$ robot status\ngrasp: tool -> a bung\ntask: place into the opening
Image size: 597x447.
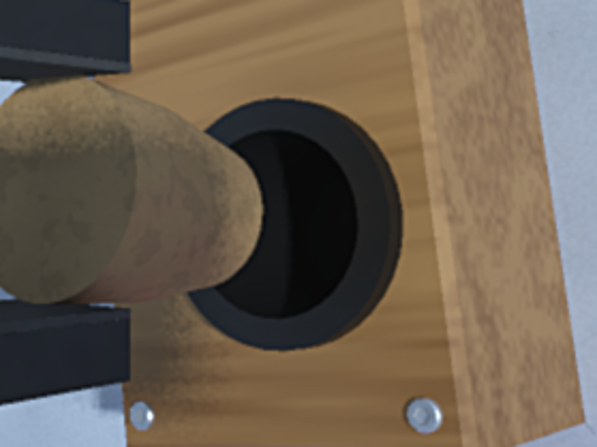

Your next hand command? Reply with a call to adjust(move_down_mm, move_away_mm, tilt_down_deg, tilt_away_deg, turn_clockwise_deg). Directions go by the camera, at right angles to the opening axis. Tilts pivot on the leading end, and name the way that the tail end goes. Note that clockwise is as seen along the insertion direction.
adjust(0.9, -6.7, 5, 0, 0)
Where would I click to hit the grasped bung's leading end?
[199, 215]
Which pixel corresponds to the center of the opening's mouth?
[270, 223]
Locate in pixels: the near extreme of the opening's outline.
[358, 226]
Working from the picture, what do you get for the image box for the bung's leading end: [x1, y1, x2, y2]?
[142, 144, 261, 287]
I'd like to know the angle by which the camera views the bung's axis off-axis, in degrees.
36.3°
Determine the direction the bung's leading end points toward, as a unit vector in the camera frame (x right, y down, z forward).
[0.71, 0.13, 0.69]
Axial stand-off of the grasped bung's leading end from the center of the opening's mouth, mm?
7 mm
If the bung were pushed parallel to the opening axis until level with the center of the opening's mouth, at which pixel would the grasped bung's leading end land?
[229, 216]
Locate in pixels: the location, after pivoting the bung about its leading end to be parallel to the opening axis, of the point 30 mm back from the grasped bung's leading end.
[51, 211]
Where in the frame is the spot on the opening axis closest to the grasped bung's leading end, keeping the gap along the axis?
[240, 223]
